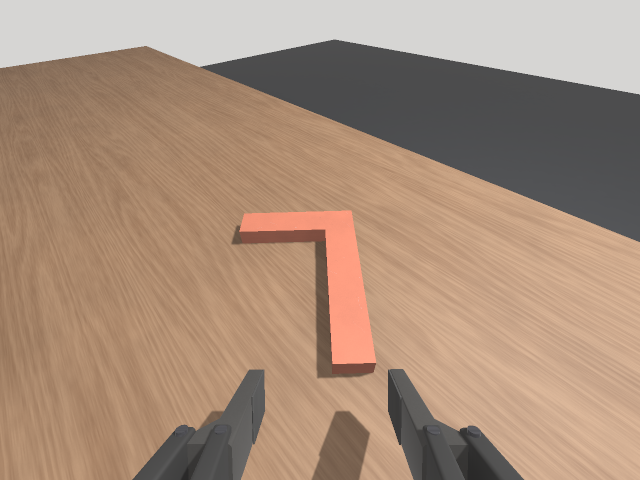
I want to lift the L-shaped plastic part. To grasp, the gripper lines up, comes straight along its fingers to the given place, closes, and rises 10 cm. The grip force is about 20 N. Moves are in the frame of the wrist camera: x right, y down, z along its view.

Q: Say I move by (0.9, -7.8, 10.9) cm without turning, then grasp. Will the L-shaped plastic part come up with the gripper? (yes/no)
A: yes

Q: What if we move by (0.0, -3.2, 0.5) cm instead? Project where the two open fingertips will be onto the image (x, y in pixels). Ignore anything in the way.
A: (266, 329) and (385, 329)

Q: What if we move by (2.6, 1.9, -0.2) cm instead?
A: (312, 426) and (437, 426)

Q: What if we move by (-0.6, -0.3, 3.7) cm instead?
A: (266, 357) and (366, 357)

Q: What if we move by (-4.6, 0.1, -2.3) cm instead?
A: (158, 417) and (302, 417)
